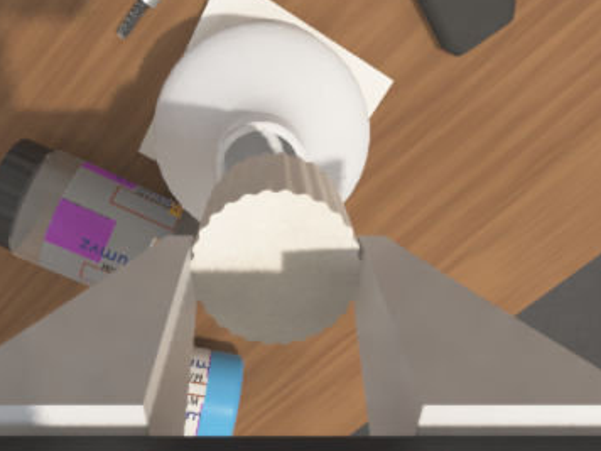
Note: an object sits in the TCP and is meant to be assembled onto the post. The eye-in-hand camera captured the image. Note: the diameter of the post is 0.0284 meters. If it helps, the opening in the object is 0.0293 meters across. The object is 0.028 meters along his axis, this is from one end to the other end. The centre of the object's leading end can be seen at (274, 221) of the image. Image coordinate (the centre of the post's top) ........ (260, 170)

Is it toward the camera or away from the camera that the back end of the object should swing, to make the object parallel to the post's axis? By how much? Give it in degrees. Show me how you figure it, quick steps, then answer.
If it were straight, the object would be seen about 21° from end-on
It's seen about 21° from end-on
Its back end leans 21 - 21 = 0°
Answer: 0 degrees

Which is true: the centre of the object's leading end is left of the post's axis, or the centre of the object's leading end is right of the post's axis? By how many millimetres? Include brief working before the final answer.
Leading end at (274, 221), post at (260, 170)
Gap along the axis ≈ 33.9 mm
Pushed straight on, it lands at (272, 181)
Its miss has a component of 11.9 px right
Scale that way ≈ 3.36 px/mm
Offset = 11.9 / 3.36 = 3.5 mm
Answer: Right, 3.5 mm

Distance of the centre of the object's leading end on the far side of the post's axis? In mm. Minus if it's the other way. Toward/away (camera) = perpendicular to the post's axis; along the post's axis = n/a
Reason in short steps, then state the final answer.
Leading end at (274, 221), post at (260, 170)
Gap along the axis ≈ 33.9 mm
Pushed straight on, it lands at (272, 181)
Its miss has a component of 10.7 px away from the camera
Scale that way ≈ 3.29 px/mm
Offset = 10.7 / 3.29 = 3.3 mm
Answer: 3.3

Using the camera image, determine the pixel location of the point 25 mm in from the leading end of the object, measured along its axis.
(275, 265)

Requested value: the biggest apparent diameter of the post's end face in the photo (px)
92 px

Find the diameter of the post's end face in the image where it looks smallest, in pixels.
90 px

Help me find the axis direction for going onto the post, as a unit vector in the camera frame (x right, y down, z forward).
[0.00, -0.46, 0.89]

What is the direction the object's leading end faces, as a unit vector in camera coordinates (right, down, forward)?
[0.01, -0.46, 0.89]
